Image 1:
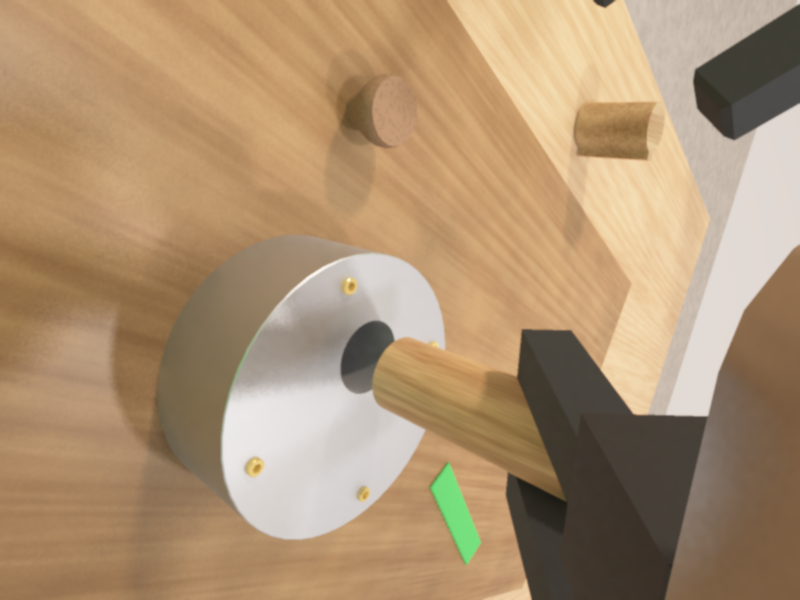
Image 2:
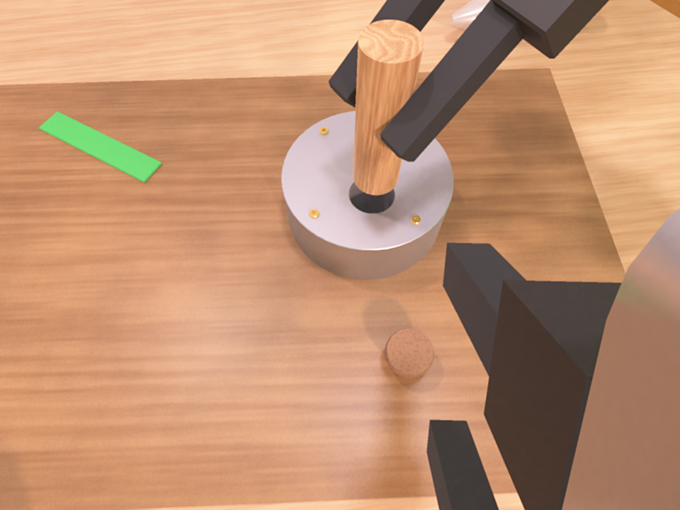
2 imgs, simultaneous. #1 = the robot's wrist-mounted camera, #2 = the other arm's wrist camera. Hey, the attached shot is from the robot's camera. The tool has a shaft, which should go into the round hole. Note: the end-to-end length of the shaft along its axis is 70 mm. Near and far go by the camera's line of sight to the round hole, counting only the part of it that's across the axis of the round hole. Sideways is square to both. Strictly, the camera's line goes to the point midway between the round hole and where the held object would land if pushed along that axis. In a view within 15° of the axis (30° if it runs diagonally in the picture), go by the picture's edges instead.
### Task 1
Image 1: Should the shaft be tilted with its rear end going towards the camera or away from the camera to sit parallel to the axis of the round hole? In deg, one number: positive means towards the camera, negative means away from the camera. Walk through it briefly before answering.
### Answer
Tip at [399, 373]
30 mm back along its center line: [491, 413]
If it were straight, that would be at [491, 413]
The difference has a component of 0.1 px towards the camera
At about 1.87 px/mm, that's 0.1 / 1.87 = 0.1 mm
Its rear end leans asin(0.1 / 30) = 0° that way
Answer: 0

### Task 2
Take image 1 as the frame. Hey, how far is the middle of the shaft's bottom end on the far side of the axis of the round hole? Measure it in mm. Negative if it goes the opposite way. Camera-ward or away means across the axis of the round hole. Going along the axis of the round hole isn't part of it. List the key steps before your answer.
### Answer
Image 1: tip at [399, 373], round hole at [369, 357]
Image 2: tip at [375, 176], round hole at [371, 194]
Let g be the gap along the axis, d the offset away from image 1's camera, and s the offset downward in image 1
s ≈ 0.8 mm
In image 1 it looks 9.3 mm out along the axis: 0.77 g + 0.64 d = 9.3
In image 2 it looks 0.9 mm across the axis (right is positive): -0.99 d - 0.13 s = 0.9
Solving: g = 12.9 mm, d = -1.0 mm
Answer: -1.0
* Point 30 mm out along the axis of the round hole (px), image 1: [451, 392]
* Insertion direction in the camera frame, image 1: [-0.74, -0.23, 0.64]
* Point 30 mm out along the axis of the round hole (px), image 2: [376, 153]
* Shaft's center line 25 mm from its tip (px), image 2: [379, 138]
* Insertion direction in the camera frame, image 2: [0.00, 0.46, 0.89]
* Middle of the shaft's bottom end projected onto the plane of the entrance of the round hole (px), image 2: [373, 192]
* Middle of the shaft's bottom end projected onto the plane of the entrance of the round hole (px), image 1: [366, 358]

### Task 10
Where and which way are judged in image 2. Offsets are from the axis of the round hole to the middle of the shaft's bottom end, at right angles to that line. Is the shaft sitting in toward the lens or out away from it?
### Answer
out

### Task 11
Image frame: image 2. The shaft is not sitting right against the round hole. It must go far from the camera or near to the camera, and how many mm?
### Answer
Near to the camera, by 0.9 mm.
